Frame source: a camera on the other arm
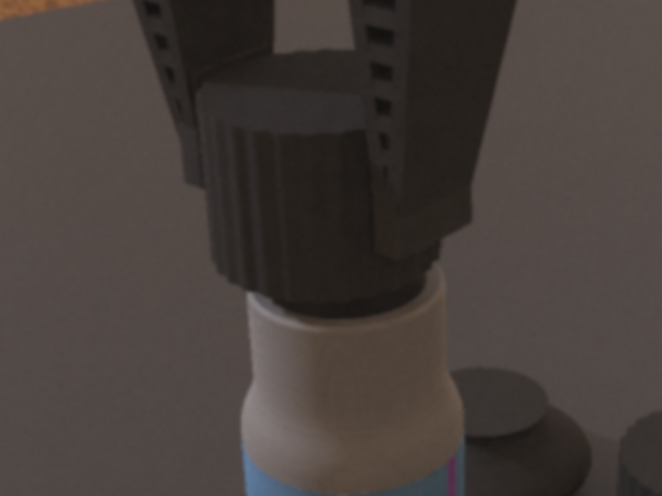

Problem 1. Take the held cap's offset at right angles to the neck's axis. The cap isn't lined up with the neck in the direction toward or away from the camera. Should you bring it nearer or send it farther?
Nearer

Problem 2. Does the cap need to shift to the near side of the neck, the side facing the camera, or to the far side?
near

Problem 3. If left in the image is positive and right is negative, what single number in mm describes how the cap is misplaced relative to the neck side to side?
+3.2 mm

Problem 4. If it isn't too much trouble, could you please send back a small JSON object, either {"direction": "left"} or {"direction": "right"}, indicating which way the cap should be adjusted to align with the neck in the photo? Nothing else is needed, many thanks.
{"direction": "right"}
